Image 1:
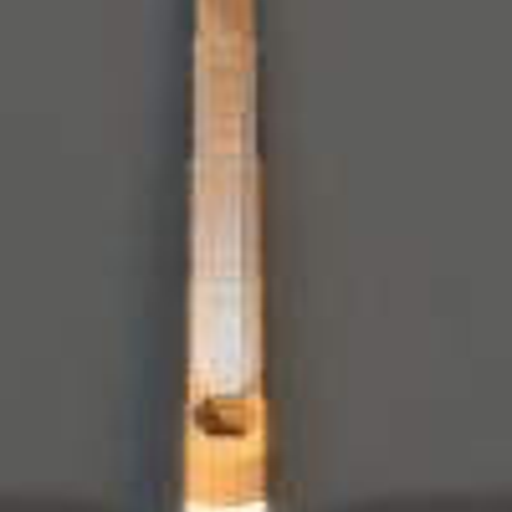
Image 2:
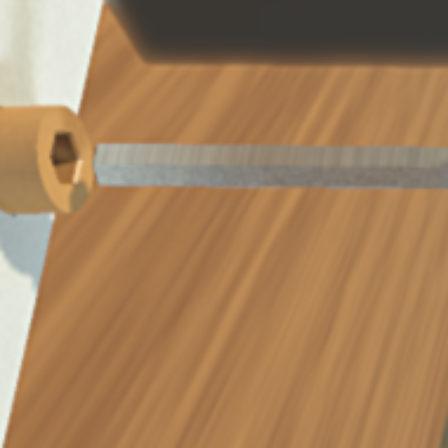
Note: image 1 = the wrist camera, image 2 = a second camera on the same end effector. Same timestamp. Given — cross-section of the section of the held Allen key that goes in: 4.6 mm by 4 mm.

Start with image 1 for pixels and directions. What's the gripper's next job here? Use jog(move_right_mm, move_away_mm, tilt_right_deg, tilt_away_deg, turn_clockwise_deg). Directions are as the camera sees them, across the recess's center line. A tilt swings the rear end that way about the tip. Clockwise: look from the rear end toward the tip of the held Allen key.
jog(0.0, -1.3, -2, -1, -1)
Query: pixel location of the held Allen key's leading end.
(225, 377)
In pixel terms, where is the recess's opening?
(226, 413)
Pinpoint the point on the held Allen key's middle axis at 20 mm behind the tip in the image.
(225, 181)
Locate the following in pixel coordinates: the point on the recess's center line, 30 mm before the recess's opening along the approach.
(209, 120)
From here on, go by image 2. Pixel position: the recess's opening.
(66, 158)
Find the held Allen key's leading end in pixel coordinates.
(101, 164)
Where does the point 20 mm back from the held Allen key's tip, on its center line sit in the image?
(304, 166)
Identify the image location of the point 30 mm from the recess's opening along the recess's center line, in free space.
(373, 146)
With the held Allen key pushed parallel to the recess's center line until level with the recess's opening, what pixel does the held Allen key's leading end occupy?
(72, 166)
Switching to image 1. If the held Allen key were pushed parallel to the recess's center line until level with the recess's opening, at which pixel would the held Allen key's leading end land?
(226, 402)
